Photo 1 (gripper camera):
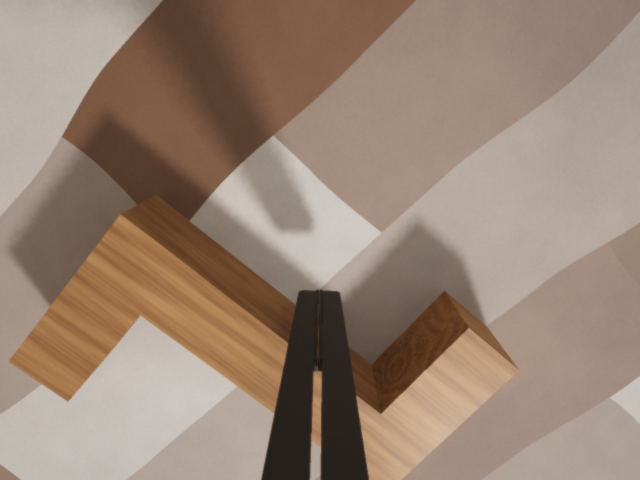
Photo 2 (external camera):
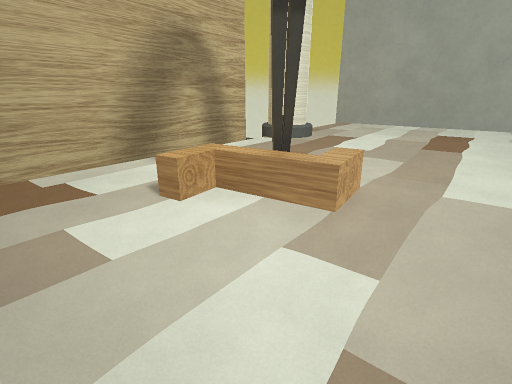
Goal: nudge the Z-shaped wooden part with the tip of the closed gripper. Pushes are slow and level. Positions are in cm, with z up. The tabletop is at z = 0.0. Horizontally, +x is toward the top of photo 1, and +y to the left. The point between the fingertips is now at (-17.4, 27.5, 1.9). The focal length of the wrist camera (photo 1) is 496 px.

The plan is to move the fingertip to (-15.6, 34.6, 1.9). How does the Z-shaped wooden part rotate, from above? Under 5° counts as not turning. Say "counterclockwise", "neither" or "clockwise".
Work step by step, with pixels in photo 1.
The push goes from (319, 295) to (83, 240).
In photo 1, it goes mostly left.
The center of mass is at (268, 342). Projected to the push's height, it's at (267, 348).
The push's line passes above the center of mass.
Pushing left, above the center of mass, turns it counterclockwise.
Answer: counterclockwise

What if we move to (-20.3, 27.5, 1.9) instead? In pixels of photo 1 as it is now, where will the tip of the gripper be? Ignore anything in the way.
(319, 378)

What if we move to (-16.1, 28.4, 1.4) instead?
(291, 249)
